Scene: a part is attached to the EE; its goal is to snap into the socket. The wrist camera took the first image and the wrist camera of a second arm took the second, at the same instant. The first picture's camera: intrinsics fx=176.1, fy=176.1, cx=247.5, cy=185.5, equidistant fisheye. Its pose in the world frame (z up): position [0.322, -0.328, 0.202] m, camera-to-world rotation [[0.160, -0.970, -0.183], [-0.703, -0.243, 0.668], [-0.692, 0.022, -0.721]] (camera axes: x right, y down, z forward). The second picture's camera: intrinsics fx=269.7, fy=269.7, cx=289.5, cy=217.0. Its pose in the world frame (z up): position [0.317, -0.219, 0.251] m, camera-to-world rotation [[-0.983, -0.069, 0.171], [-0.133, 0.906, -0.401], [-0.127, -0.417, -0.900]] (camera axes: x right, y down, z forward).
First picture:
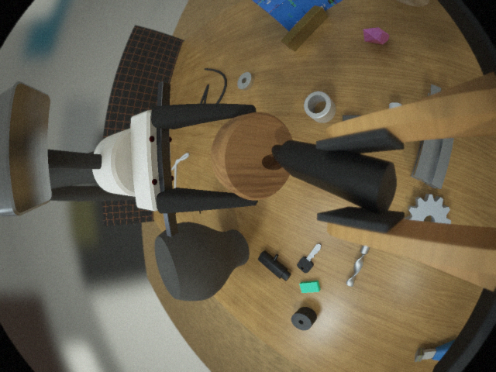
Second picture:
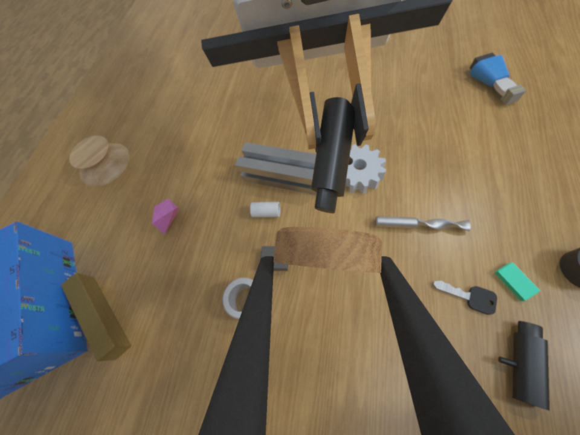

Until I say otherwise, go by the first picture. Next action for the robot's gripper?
Swing the part's tail end 4° up in the image and 3° away from the camera, pivoting on its tip. Roll it 31° counterclockwise, as seen from its tail end. Move the part 4.2 mm down in the image and 4.8 mm away from the camera. Then push it straight in.

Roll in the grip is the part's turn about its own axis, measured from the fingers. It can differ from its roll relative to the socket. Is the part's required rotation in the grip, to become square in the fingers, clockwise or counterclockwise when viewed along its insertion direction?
Counterclockwise
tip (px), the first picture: (282, 155)
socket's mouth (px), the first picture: (273, 162)
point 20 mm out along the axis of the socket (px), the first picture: (298, 167)
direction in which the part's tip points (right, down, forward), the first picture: [-0.43, -0.31, 0.85]
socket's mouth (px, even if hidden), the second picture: (331, 235)
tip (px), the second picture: (324, 210)
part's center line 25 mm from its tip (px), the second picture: (332, 162)
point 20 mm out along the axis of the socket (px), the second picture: (334, 197)
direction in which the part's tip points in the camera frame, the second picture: [-0.16, 0.98, -0.08]
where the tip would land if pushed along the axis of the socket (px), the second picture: (323, 233)
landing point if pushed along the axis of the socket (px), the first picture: (268, 153)

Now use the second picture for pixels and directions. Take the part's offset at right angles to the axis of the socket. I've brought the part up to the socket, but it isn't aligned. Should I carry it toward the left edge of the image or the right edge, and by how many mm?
The right edge, 4.3 mm

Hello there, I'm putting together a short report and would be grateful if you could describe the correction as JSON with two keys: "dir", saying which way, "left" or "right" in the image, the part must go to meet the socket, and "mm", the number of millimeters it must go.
{"dir": "right", "mm": 4.3}
